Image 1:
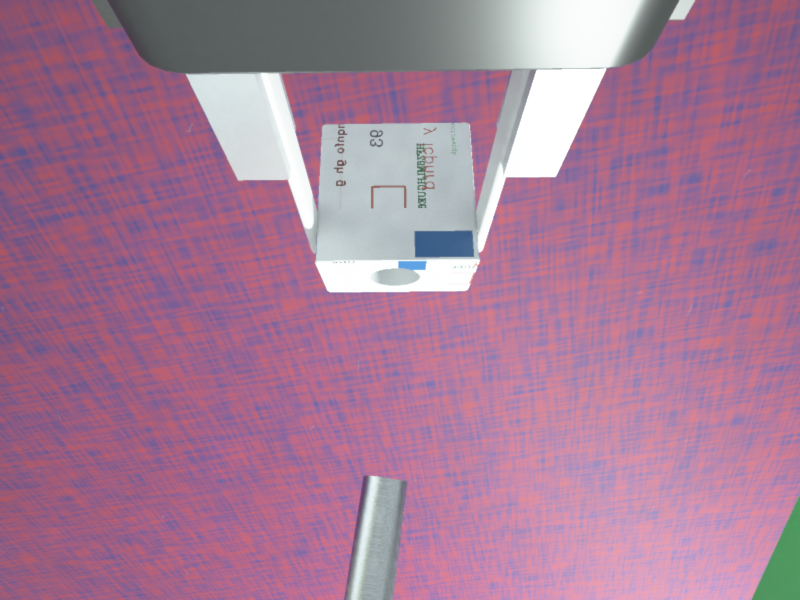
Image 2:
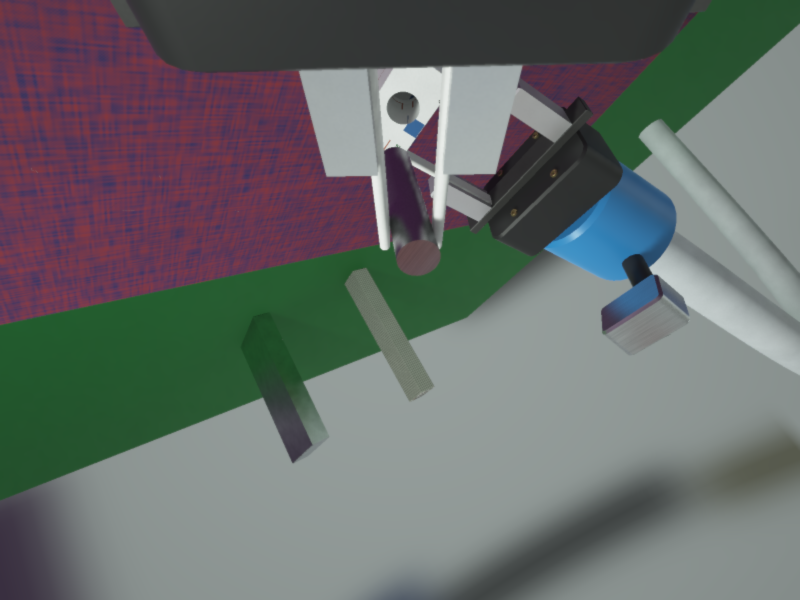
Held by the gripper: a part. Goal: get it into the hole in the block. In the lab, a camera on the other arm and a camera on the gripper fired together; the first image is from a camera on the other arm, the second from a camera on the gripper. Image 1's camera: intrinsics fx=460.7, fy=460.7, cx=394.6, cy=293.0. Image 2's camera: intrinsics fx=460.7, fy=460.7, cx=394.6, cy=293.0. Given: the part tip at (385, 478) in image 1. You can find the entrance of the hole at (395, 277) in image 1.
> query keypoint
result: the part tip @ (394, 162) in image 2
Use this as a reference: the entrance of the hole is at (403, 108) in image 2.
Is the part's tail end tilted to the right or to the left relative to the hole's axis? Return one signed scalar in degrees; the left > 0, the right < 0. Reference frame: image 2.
-8.8
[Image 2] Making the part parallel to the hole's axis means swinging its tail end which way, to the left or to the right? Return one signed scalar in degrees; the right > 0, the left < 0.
-8.8
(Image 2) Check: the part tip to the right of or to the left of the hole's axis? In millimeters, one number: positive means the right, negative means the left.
-2.1
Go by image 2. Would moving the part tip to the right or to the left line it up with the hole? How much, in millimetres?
Right, 2.1 mm
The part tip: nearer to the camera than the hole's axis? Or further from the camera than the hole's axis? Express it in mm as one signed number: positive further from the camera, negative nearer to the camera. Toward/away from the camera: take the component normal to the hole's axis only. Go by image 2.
-5.2
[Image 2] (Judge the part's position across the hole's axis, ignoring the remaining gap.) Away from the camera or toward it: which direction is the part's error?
Toward the camera.
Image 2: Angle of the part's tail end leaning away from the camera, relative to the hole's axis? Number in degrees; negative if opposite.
-4.9
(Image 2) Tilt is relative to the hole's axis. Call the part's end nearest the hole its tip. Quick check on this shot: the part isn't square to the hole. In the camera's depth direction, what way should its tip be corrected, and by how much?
Toward the camera, 4.9°
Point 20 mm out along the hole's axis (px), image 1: (395, 332)
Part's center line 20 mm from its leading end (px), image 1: (375, 550)
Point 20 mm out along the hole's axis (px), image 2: (401, 125)
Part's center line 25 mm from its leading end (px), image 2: (401, 191)
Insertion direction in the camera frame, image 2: [0.05, -0.71, 0.70]
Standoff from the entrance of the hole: 66.3 mm
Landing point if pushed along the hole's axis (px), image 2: (400, 98)
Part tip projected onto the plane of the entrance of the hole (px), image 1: (385, 281)
